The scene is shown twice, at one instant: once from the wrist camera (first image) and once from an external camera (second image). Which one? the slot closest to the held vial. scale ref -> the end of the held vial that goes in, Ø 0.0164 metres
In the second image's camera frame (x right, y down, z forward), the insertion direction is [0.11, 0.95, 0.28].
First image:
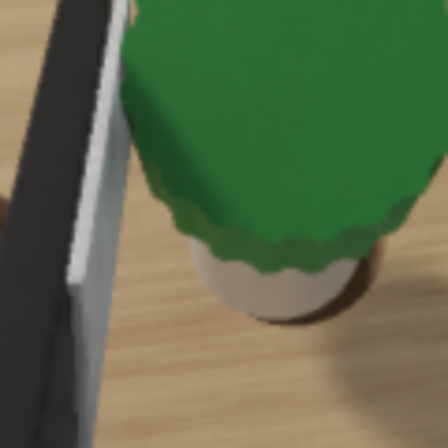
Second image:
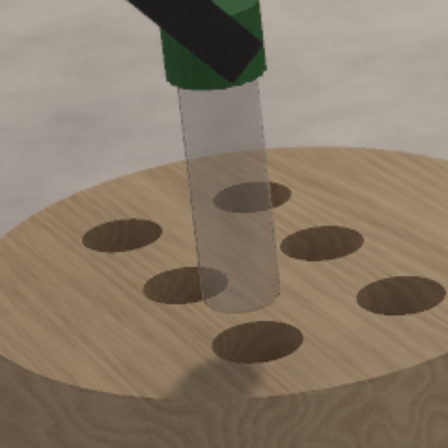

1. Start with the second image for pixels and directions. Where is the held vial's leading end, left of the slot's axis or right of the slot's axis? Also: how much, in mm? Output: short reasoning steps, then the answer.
Leading end at [241, 297], slot at [257, 341]
Gap along the axis ≈ 9.8 mm
Pushed straight in, it lands at [246, 340]
Its miss has a component of 10.7 px left
Scale that way ≈ 4.81 px/mm
Offset = 10.7 / 4.81 = 2.2 mm
Final answer: 2.2 mm left
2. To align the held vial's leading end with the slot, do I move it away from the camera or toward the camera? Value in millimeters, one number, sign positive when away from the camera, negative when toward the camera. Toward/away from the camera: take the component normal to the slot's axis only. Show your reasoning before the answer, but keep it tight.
Leading end at [241, 297], slot at [257, 341]
Gap along the axis ≈ 9.8 mm
Pushed straight in, it lands at [246, 340]
Its miss has a component of 2.6 px away from the camera
Scale that way ≈ 2.16 px/mm
Offset = 2.6 / 2.16 = 1.2 mm
Final answer: -1.2
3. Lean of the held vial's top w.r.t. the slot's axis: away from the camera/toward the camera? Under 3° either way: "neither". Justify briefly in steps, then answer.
Leading end at [241, 297]
30 mm back along its center line: [226, 163]
If it were straight, that would be at [226, 163]
The difference has a component of 0.0 px toward the camera
At about 1.82 px/mm, that's 0.0 / 1.82 = 0.0 mm
Its top leans asin(0.0 / 30) = 0° that way
Final answer: neither
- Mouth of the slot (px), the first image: [292, 229]
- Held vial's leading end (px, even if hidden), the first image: [275, 232]
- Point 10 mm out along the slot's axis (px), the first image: [294, 213]
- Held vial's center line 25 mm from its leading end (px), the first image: [280, 185]
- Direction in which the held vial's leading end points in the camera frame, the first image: [-0.02, 0.30, 0.95]
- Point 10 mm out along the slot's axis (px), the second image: [252, 298]
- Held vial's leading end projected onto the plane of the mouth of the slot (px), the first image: [274, 246]
